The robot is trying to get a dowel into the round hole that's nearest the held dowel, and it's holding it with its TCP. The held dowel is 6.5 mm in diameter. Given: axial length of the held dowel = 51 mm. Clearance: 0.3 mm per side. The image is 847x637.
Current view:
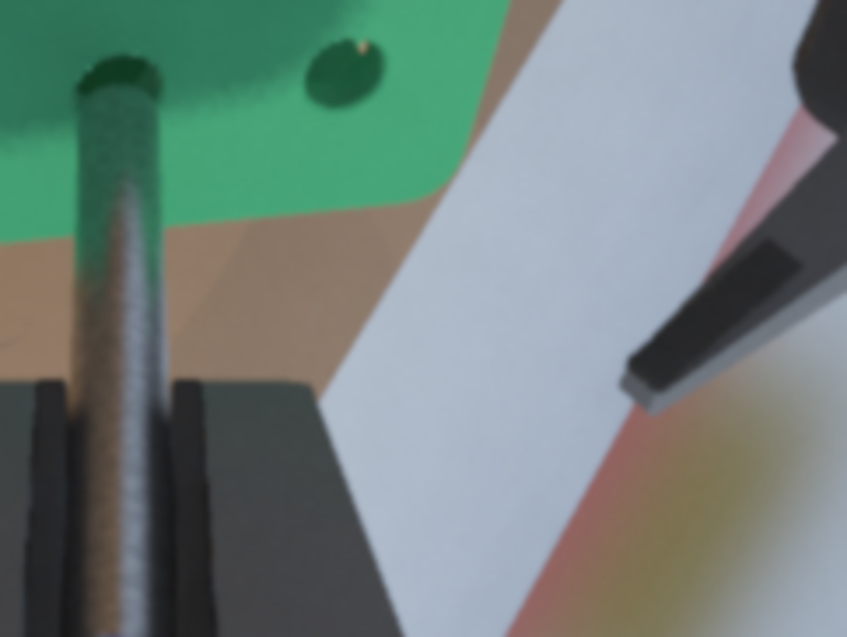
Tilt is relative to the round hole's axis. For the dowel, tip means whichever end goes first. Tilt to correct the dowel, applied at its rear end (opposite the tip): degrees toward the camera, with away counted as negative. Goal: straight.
-4°
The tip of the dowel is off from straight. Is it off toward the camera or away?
away
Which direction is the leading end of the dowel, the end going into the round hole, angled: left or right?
right
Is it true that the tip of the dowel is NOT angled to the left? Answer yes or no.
yes
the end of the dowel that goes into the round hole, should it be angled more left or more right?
left
